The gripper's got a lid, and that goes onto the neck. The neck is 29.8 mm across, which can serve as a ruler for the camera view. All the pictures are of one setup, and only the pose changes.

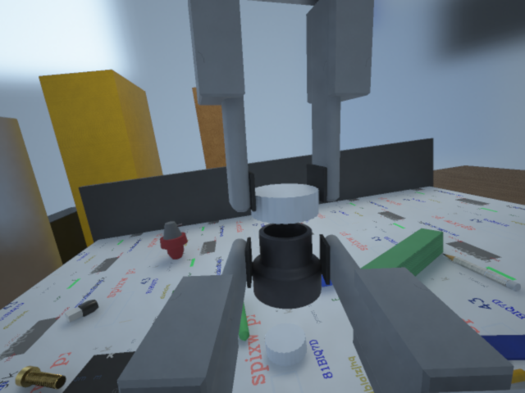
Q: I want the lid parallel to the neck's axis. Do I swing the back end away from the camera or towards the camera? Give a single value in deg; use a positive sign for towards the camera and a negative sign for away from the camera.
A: 0
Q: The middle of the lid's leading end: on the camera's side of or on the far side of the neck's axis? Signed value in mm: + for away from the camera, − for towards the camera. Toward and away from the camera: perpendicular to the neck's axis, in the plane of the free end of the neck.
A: 0.0
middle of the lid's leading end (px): [284, 213]

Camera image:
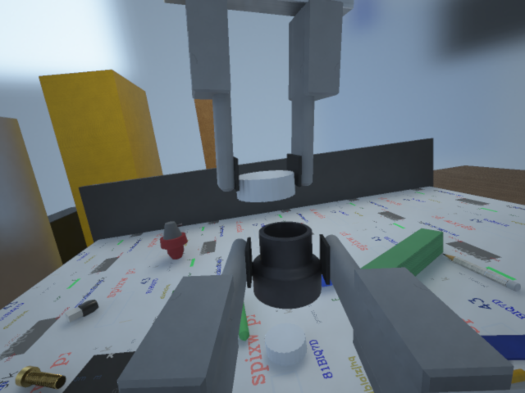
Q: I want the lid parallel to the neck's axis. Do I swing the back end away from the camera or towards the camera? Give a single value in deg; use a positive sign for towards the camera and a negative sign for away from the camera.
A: 0
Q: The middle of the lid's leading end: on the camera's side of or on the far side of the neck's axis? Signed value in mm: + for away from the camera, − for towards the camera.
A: 24.0
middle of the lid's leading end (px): [266, 195]

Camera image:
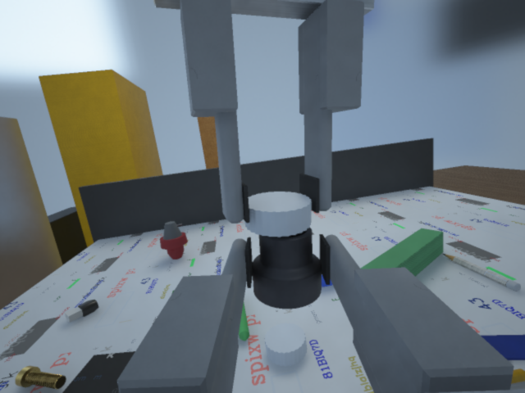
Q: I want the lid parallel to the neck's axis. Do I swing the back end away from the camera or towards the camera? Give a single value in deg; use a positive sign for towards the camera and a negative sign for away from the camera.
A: -4
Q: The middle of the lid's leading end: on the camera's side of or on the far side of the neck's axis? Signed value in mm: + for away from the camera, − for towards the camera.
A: 0.8
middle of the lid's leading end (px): [277, 222]

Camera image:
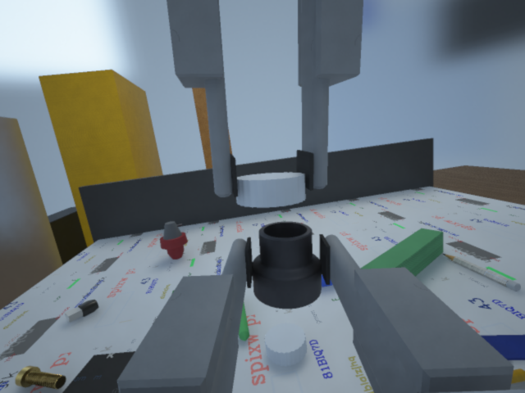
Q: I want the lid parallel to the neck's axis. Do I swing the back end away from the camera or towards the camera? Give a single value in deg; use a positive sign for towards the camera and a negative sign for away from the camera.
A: 3
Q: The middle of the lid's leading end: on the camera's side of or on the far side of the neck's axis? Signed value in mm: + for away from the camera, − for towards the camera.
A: -2.2
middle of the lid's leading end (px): [271, 200]

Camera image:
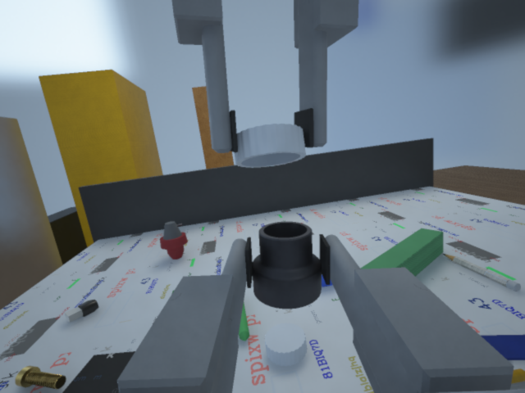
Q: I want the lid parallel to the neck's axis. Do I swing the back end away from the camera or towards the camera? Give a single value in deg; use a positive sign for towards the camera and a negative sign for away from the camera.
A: 16
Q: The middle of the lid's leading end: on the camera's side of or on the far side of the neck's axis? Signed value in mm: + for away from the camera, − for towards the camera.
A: -1.5
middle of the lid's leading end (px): [270, 160]

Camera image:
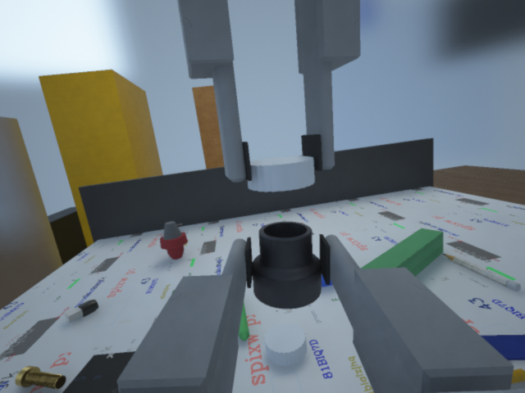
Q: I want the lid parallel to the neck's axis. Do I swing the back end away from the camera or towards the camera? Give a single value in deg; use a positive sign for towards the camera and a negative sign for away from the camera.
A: -1
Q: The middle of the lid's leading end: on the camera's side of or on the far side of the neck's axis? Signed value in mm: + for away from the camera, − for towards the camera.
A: 4.2
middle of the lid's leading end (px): [281, 184]

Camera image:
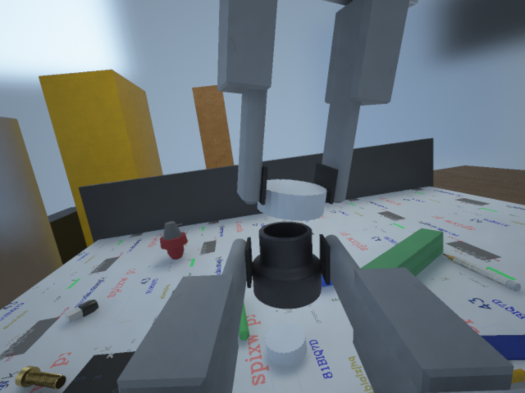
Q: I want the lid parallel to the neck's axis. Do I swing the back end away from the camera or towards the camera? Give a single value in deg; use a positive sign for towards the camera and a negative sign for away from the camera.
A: -2
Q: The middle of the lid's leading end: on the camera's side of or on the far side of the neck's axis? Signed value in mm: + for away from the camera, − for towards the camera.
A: 2.4
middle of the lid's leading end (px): [290, 209]

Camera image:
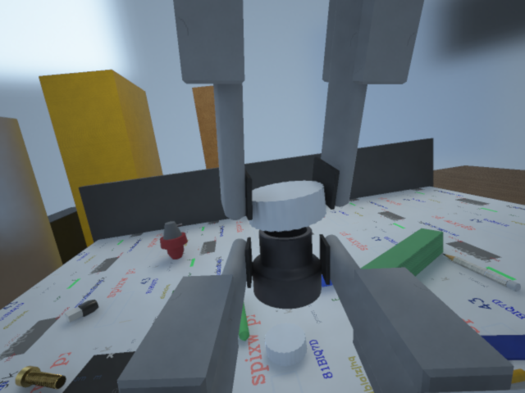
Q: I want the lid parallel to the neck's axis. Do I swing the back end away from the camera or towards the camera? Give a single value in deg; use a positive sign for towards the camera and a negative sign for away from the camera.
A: -1
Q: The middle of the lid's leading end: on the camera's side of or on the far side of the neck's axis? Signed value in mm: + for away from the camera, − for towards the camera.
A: -18.9
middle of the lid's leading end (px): [287, 216]
